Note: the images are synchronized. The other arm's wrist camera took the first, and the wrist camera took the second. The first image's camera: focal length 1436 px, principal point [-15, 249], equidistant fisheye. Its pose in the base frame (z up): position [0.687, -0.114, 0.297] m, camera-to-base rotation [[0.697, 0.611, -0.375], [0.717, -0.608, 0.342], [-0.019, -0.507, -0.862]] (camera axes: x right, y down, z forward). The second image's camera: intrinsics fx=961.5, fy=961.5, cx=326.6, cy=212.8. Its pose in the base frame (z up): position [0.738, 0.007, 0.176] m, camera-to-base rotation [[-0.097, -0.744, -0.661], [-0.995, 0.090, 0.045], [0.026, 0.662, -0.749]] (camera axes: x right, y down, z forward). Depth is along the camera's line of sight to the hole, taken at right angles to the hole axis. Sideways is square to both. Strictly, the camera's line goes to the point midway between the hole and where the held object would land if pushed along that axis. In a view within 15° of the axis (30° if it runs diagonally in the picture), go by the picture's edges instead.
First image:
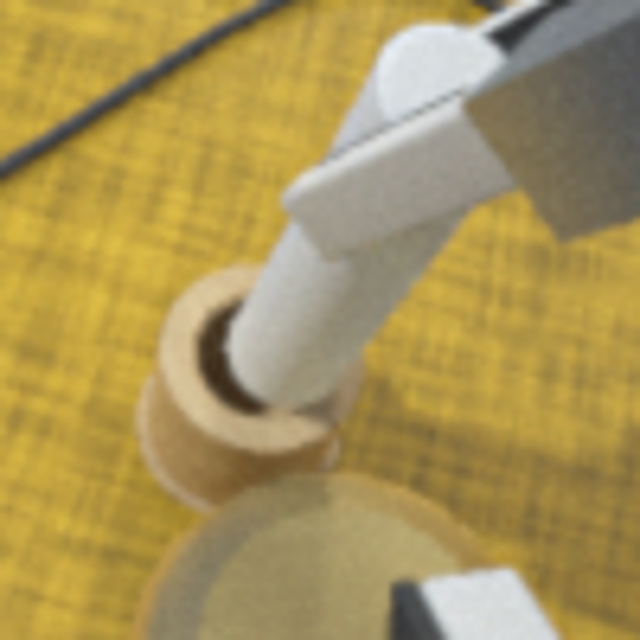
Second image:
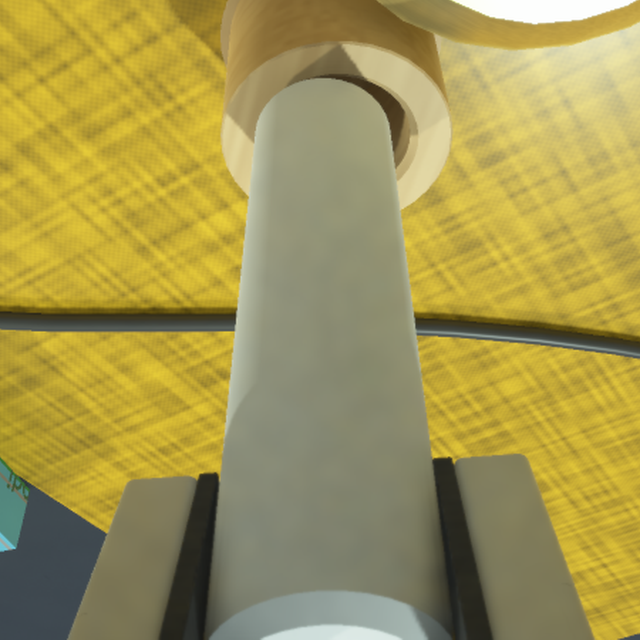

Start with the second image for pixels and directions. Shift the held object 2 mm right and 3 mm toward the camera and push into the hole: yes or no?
No. That move goes the wrong way. Tilt the held object's back end 7° away from the camera, pivoting on its tip. Shift the held object 2 mm right and 3 mm away from the camera. Then guide it straight in.
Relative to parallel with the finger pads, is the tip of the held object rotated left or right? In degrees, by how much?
right, 1°
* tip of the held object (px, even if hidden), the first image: [283, 354]
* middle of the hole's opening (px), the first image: [263, 354]
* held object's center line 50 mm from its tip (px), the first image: [356, 247]
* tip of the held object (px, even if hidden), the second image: [322, 133]
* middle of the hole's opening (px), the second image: [337, 142]
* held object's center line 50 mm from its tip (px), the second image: [325, 316]
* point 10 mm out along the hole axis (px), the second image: [339, 177]
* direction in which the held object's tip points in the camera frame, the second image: [-0.01, -0.57, 0.82]
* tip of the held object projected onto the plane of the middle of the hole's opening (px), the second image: [322, 129]
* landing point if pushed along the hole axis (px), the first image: [282, 357]
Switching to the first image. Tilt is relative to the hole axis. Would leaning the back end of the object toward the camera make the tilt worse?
Yes
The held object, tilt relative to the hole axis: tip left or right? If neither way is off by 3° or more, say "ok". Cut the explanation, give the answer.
left
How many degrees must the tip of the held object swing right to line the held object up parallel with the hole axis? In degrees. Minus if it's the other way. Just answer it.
6
